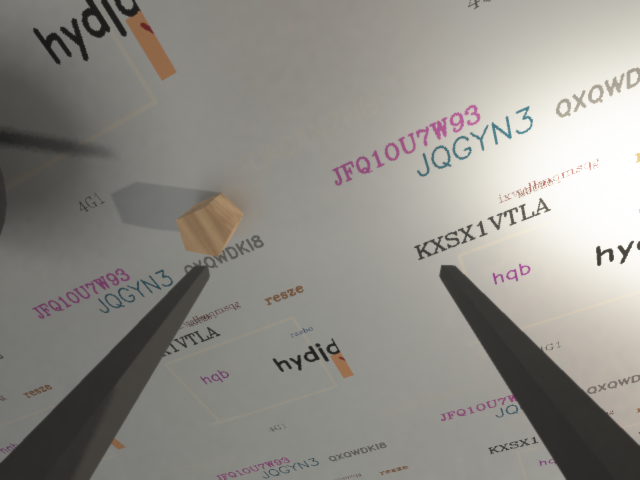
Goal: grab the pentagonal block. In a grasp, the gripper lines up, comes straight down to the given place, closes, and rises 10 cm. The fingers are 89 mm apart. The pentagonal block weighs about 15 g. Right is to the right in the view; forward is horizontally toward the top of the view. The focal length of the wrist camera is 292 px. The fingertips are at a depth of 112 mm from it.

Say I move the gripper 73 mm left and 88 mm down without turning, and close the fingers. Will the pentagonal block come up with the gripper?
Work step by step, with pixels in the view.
Open fingertips: [144, 200] and [279, 200]
Their height above the table: 14 mm
Way in: clear.
The fingers overlap it by 18 mm from their tips.
They meet a corner or a slope.
That's too steep for friction to hold.
Answer: No.

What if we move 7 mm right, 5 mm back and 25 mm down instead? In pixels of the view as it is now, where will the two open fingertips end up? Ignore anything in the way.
[244, 252] and [432, 252]

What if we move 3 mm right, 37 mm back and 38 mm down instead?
[248, 290] and [407, 290]

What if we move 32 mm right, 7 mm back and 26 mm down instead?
[297, 254] and [485, 254]

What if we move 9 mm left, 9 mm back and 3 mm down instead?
[193, 285] and [412, 285]
